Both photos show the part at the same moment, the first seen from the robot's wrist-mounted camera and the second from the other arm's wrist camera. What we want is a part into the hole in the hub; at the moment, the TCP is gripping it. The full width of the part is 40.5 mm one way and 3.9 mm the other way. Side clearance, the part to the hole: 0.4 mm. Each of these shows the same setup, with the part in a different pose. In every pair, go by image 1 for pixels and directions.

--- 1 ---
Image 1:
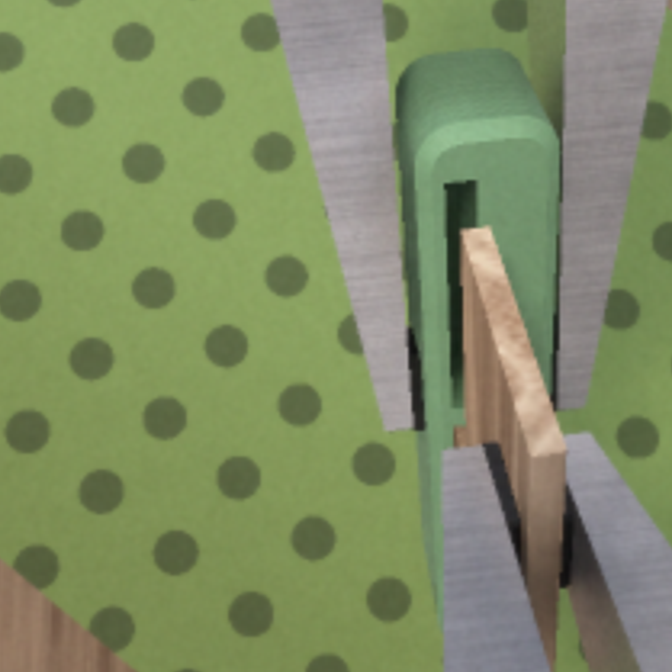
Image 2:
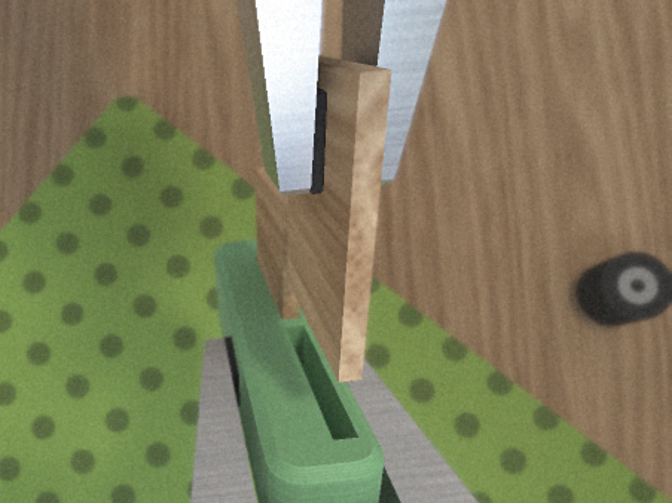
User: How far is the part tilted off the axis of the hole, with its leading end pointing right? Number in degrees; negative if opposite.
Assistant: 0.0
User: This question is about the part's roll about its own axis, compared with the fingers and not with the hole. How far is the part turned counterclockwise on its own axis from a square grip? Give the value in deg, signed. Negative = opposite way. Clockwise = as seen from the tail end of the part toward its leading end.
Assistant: 0.0
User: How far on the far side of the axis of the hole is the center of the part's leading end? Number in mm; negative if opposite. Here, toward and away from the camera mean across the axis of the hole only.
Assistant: 0.0
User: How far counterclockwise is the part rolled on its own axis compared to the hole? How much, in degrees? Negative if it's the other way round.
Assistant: 0.0
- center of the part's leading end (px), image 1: [476, 350]
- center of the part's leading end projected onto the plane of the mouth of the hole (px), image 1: [463, 303]

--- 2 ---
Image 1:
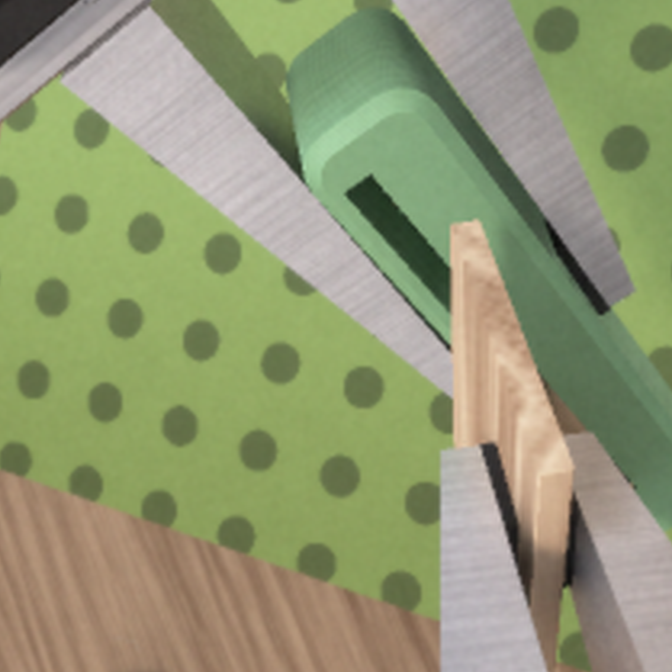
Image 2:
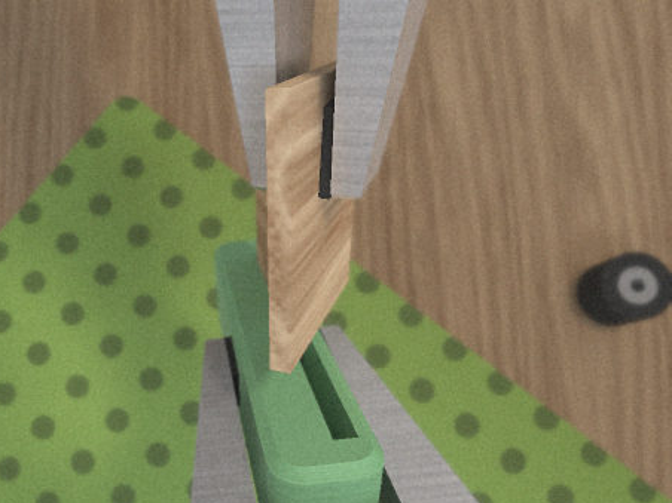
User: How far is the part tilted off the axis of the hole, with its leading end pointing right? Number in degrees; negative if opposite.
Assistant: 0.0
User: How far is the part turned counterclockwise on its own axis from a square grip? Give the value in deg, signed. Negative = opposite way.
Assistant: -0.1
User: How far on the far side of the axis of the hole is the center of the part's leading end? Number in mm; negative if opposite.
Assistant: 4.0
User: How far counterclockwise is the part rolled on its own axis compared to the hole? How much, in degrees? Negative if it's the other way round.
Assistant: -31.3
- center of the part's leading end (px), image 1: [465, 339]
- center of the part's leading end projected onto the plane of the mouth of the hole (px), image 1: [450, 294]

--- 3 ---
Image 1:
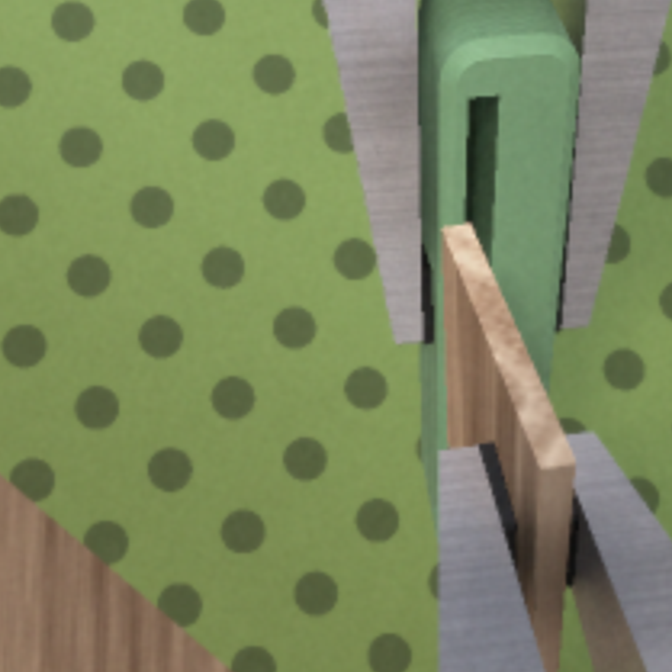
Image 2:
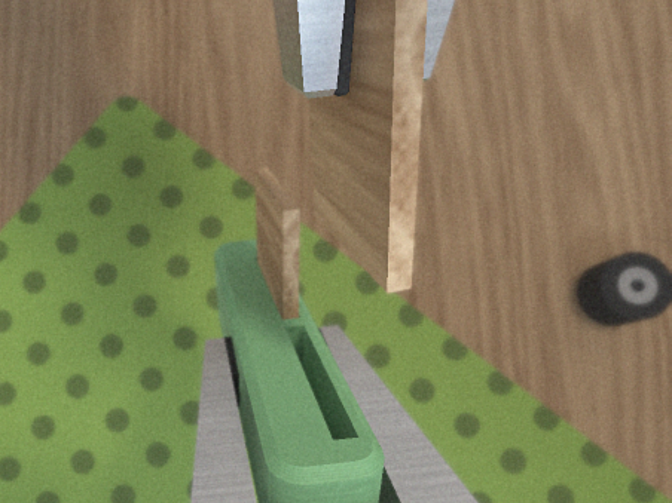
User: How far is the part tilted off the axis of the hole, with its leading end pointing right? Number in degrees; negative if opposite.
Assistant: -4.5
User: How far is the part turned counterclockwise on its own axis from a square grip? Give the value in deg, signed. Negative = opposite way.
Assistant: 0.0
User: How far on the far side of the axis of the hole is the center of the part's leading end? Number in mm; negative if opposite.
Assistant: 1.9
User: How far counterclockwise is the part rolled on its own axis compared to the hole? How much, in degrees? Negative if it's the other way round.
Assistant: 1.9
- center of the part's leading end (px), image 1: [457, 344]
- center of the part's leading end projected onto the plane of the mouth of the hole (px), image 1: [432, 242]

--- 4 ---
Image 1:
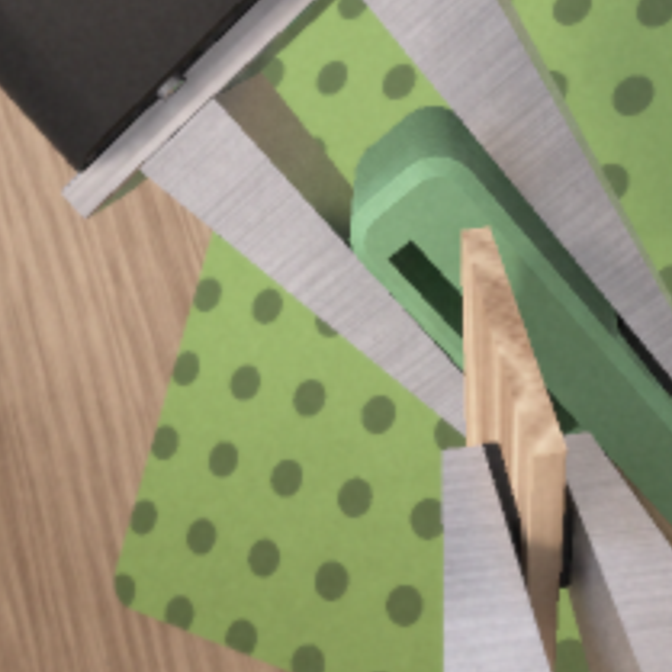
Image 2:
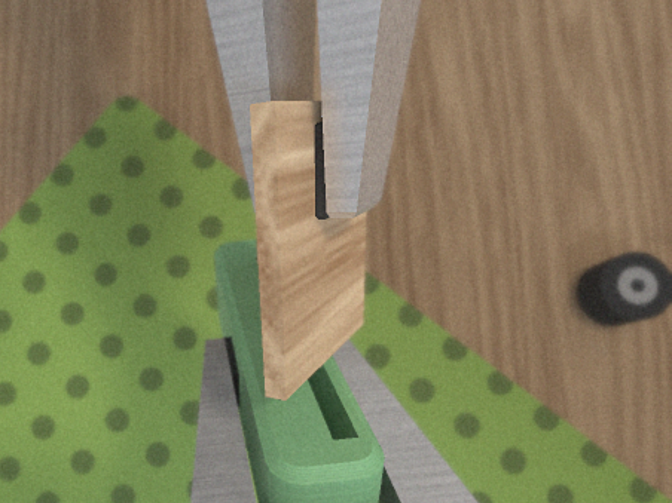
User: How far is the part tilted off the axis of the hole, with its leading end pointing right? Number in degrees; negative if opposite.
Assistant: -5.3
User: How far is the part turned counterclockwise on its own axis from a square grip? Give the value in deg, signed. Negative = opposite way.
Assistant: 0.0
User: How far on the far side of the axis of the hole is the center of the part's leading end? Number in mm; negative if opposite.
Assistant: -3.1
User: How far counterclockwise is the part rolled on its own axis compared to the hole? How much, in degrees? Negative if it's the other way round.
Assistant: -36.8
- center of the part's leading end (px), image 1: [476, 350]
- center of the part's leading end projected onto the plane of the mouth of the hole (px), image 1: [474, 328]
